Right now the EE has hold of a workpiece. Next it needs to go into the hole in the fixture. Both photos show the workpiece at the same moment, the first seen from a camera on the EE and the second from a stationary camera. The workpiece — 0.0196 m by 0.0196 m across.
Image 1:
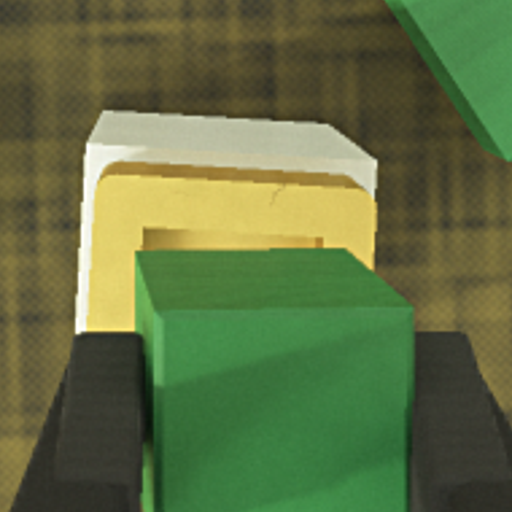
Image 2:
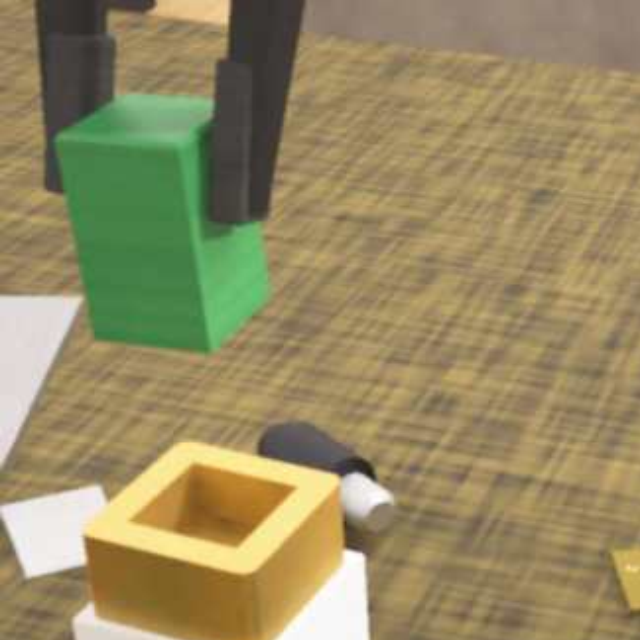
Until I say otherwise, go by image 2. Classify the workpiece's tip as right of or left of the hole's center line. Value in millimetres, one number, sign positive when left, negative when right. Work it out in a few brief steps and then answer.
Tip at (184, 322), hole at (214, 503)
Gap along the axis ≈ 35.3 mm
Pushed straight in, it lands at (205, 515)
Its miss has a component of 10.0 px left
Scale that way ≈ 6.22 px/mm
Offset = 10.0 / 6.22 = 1.6 mm
=> +1.6
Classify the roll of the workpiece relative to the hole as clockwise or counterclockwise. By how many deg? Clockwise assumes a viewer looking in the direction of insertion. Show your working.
Across its tip, its midline runs from (131, 316) to (238, 328)
Matched to the hole, that would run from (133, 314) to (236, 330)
So it's rolled about 4° counterclockwise
=> 4° counterclockwise
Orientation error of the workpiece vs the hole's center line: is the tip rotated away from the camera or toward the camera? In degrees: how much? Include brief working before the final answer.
Tip at (184, 322)
30 mm back along its center line: (153, 134)
If it were straight, that would be at (164, 135)
The difference has a component of 2.5 px away from the camera
At about 2.47 px/mm, that's 2.5 / 2.47 = 1.0 mm
Its tail end leans asin(1.0 / 30) = 2° that way, so its tip points toward the camera
=> 2° toward
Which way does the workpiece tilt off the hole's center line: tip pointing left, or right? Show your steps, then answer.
Tip at (184, 322)
30 mm back along its center line: (153, 134)
If it were straight, that would be at (164, 135)
The difference has a component of 11.0 px left
At about 7.12 px/mm, that's 11.0 / 7.12 = 1.5 mm
Its tail end leans asin(1.5 / 30) = 3° that way, so its tip points right
=> right
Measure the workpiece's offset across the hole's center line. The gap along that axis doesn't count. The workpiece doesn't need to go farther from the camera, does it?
Yes, it does.
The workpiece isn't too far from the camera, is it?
No, it isn't.
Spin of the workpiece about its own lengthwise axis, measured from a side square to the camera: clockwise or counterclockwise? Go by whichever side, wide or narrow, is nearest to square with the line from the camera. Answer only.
clockwise
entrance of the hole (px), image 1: (228, 321)
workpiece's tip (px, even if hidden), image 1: (239, 352)
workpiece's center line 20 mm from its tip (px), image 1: (265, 401)
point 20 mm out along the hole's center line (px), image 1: (235, 357)
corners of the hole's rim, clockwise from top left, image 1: (143, 226), (323, 237), (312, 415), (132, 405)
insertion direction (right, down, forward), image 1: [-0.02, -0.06, 1.00]
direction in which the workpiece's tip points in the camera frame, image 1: [-0.08, -0.06, 0.99]
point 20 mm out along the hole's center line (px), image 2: (203, 398)
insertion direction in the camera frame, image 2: [-0.04, 0.85, 0.52]
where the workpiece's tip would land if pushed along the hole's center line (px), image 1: (225, 290)
